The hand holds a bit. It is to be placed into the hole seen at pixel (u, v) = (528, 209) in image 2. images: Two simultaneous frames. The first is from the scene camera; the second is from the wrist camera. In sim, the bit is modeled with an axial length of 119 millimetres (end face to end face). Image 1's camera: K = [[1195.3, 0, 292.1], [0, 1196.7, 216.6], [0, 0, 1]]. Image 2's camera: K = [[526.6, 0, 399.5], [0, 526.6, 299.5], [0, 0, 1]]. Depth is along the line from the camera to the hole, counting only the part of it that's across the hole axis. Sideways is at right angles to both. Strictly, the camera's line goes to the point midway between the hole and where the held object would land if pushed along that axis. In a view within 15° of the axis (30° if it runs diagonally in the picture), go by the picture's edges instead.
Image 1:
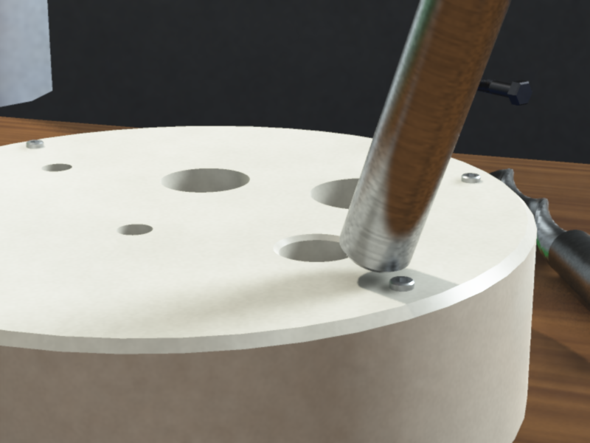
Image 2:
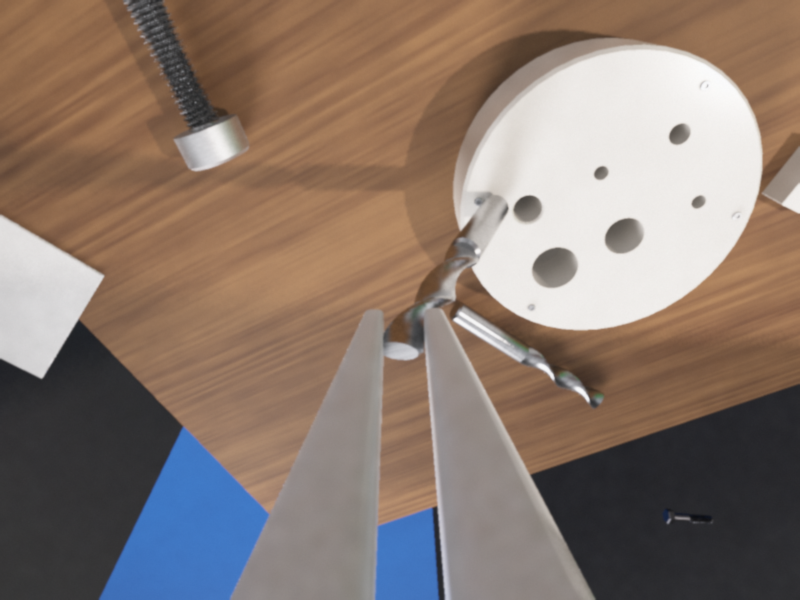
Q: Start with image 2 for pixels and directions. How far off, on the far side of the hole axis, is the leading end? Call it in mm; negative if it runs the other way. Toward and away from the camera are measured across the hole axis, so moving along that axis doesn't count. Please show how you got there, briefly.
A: Image 2: leading end at (495, 207), hole at (528, 209)
Image 1: leading end at (373, 254), hole at (316, 247)
Let g be the gap along the axis, d the offset away from image 2's camera, and s the offset to the right in image 2
s ≈ -12.1 mm
In image 2 it looks -8.4 mm out along the axis: 0.42 g + 0.91 d + 0.05 s = -8.4
In image 1 it looks -1.1 mm out along the axis: 0.95 g + 0.32 d + 0.08 s = -1.1
Solving: g = 3.3 mm, d = -10.1 mm
Answer: -10.1
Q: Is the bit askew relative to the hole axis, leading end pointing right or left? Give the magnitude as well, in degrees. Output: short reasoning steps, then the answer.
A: Leading end at (495, 207)
50 mm back along its center line: (465, 250)
If it were straight, that would be at (517, 255)
The difference has a component of 43.5 px left
At about 2.74 px/mm, that's 43.5 / 2.74 = 15.9 mm
Its tail end leans asin(15.9 / 50) = 19° that way, so its leading end points right
Answer: right, 19 deg
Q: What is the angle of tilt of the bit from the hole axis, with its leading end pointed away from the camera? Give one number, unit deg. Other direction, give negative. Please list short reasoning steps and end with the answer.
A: Leading end at (495, 207)
50 mm back along its center line: (465, 250)
If it were straight, that would be at (517, 255)
The difference has a component of 23.9 px towards the camera
At about 2.4 px/mm, that's 23.9 / 2.4 = 10.0 mm
Its tail end leans asin(10.0 / 50) = 12° that way, so its leading end points away from the camera
Answer: 12
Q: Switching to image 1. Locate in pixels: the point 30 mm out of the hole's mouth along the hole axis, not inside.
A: (316, 76)
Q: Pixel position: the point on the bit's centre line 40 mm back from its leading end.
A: (452, 36)
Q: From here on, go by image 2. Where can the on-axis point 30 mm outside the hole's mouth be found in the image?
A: (543, 235)
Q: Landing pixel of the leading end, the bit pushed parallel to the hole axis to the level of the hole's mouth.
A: (494, 204)
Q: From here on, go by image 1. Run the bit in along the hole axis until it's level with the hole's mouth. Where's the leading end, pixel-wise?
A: (372, 273)
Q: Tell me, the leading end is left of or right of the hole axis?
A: right
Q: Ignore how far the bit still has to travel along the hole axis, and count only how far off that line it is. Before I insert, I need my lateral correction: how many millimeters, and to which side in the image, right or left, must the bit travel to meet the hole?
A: 9.5 mm, left
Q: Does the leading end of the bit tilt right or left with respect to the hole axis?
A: left
